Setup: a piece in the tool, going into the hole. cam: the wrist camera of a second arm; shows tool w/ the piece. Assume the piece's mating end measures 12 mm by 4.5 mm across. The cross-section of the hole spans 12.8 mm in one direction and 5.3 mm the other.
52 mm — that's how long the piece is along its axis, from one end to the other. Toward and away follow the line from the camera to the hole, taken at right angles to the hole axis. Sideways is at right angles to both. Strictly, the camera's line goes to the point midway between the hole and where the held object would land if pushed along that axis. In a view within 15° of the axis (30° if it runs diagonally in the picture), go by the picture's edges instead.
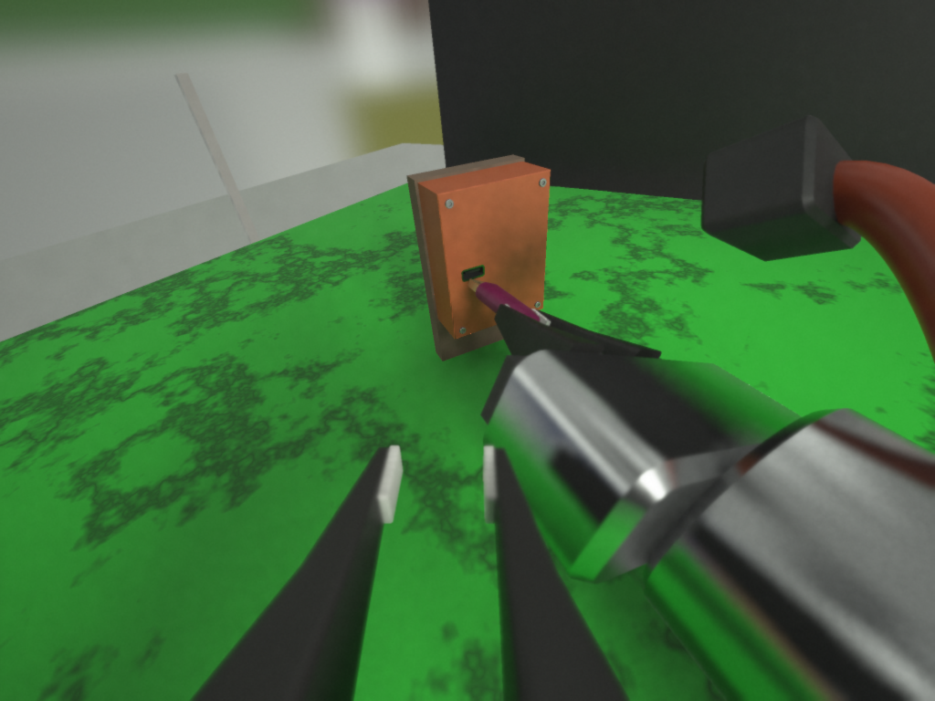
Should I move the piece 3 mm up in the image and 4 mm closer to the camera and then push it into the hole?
Not yet. Swing the piece's rear end 2.1° down in the image and 2.1° farther from the camera, pivoting on its tip. Twist it 26.5° counterclockwise, as seen from its rear end. Then make that move, and push it straight in.
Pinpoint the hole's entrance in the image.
(473, 273)
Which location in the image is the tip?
(477, 283)
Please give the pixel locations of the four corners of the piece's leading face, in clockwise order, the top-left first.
(469, 278), (487, 282), (484, 289), (467, 285)
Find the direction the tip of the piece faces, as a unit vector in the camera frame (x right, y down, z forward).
[-0.44, -0.48, 0.76]
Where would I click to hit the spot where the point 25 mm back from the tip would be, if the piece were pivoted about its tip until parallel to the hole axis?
(498, 302)
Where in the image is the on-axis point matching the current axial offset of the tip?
(476, 275)
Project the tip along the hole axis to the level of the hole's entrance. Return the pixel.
(474, 281)
